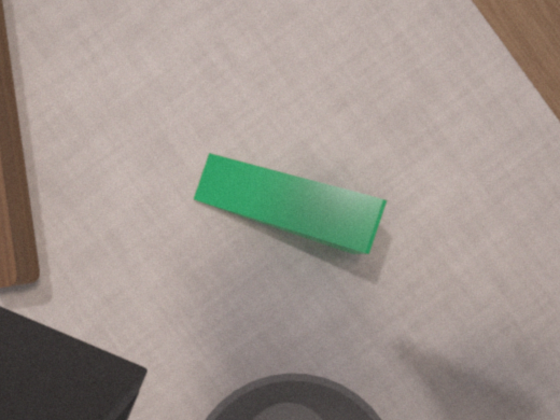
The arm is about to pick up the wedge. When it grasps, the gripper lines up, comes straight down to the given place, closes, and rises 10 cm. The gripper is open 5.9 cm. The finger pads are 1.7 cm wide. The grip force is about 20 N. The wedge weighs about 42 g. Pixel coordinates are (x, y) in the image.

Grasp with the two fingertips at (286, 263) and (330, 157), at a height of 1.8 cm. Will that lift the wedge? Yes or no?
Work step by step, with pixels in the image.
Way in: clear.
The fingers overlap it by 0.8 cm from their tips.
Width at the pads: 2.7 cm
Once gripped, the pads press on it head-on.
Weight: about 42 g
Center of mass: (305, 209), 0.2 cm horizontally from the middle of where it's gripped
The pads can hold that.
Answer: Yes
